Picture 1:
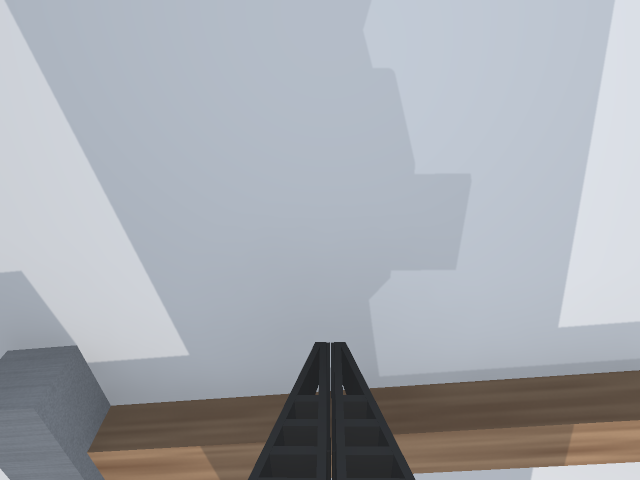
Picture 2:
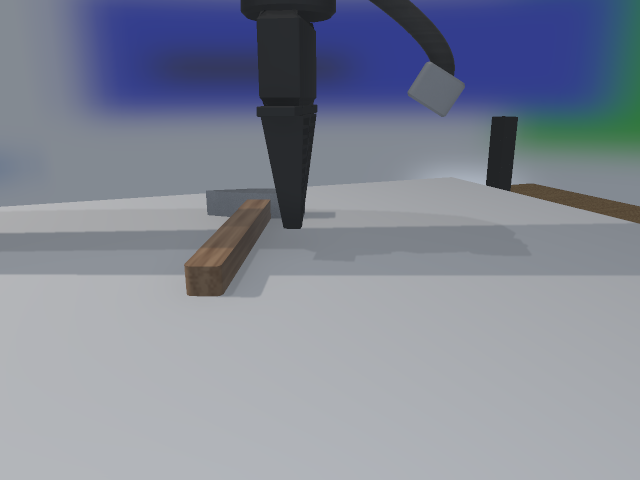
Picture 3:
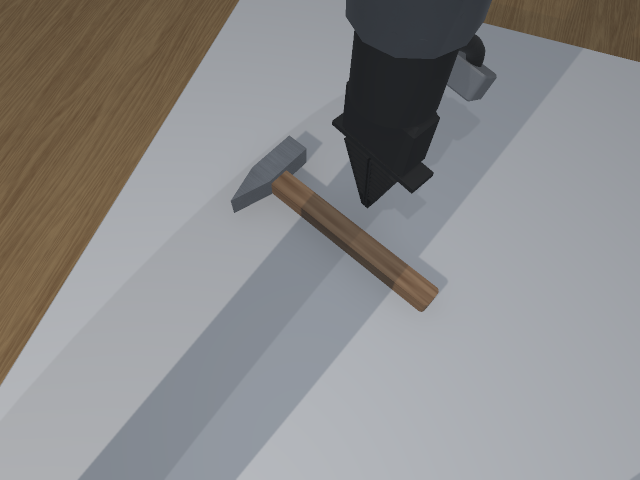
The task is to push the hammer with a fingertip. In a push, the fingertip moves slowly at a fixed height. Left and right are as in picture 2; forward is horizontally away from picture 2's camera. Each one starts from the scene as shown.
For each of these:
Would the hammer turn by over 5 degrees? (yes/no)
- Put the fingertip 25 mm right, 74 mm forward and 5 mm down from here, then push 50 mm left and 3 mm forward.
no
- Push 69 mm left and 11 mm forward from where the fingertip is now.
yes
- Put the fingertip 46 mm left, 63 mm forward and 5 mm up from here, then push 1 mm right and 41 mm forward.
yes
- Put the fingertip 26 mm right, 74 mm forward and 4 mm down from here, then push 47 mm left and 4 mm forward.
no
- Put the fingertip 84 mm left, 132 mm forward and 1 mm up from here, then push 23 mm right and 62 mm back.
yes
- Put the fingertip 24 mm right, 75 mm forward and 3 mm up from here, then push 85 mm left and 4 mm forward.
no
